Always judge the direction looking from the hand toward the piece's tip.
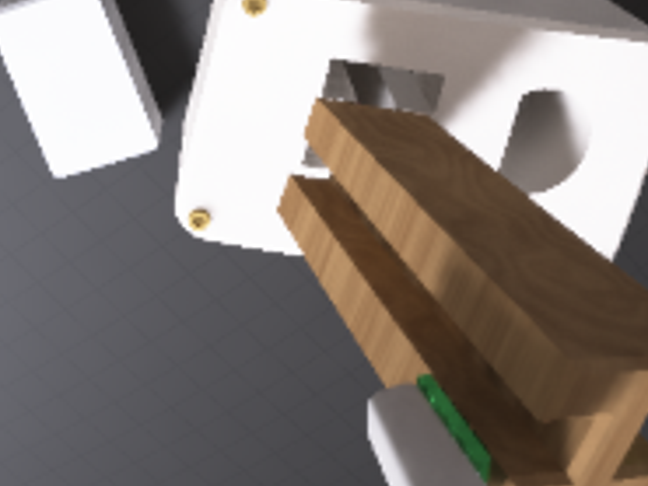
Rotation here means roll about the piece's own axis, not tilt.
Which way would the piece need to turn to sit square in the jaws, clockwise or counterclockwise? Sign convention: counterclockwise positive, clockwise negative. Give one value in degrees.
22
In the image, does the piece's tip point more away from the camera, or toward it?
Away
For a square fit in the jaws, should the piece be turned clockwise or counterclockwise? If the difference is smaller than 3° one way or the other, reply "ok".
Counterclockwise
